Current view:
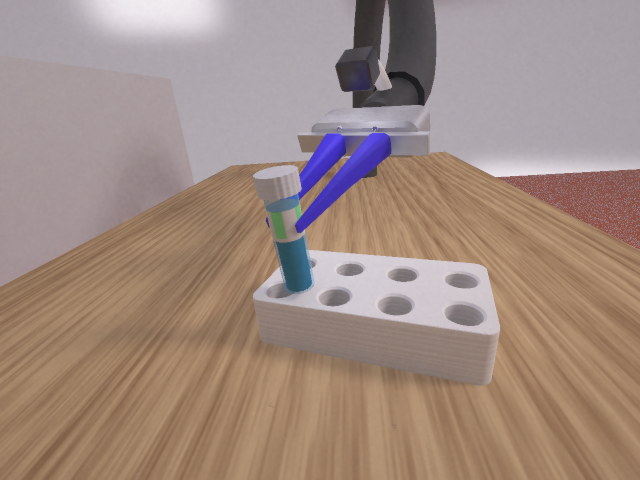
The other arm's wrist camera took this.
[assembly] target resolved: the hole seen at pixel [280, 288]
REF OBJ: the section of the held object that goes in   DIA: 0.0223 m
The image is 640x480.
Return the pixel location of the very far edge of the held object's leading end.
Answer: [298, 278]

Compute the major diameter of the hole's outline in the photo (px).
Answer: 30 px

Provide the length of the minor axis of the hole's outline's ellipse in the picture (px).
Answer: 15 px

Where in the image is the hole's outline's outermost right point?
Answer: [295, 286]

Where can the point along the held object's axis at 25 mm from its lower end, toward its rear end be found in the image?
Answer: [293, 256]

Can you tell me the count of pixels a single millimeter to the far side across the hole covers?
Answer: 0.7

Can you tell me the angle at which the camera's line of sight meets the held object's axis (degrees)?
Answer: 56 degrees

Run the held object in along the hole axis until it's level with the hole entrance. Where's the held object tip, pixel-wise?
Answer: [300, 293]

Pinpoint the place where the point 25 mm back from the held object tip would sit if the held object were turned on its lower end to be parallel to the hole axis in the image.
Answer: [296, 254]

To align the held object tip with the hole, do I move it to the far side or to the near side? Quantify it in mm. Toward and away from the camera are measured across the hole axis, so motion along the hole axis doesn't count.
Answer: far side, 10.4 mm

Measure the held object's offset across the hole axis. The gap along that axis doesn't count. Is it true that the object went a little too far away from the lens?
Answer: No

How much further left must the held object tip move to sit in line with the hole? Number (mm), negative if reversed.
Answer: 14.3

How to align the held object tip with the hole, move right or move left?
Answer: left

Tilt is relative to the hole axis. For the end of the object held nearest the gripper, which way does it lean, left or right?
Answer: left

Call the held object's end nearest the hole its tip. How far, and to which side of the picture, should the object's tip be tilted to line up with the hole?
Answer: 5° to the left

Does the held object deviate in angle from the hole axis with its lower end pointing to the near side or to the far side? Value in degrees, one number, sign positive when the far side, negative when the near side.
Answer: 4
